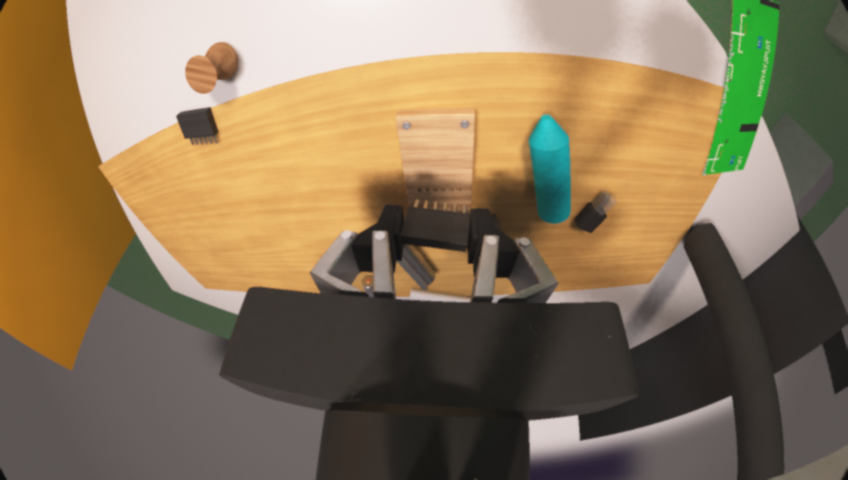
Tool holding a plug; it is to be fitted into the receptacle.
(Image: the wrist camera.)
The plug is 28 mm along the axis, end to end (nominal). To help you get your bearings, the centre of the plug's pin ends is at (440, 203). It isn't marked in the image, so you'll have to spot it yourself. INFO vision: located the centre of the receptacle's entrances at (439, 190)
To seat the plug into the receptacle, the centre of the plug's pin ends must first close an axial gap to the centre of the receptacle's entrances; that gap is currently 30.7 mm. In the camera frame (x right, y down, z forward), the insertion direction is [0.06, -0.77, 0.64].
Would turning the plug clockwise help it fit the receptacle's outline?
No.
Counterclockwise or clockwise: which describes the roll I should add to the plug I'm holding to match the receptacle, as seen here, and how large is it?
Counterclockwise, 4°.
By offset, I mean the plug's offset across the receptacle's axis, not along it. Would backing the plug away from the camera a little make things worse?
No
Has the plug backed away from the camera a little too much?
No
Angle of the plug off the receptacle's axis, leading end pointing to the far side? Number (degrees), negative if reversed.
0
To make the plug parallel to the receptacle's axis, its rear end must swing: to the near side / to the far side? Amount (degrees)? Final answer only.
0°
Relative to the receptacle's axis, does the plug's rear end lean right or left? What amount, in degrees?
6° left
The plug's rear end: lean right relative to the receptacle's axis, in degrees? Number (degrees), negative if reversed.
-6
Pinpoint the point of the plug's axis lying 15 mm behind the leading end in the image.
(437, 224)
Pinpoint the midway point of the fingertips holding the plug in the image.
(436, 221)
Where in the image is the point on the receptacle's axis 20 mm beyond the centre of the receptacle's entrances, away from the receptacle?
(438, 212)
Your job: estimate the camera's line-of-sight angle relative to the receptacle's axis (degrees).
41
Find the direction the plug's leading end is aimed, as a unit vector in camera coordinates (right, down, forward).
[0.16, -0.76, 0.63]
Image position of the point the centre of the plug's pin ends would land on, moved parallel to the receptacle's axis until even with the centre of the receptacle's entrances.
(441, 169)
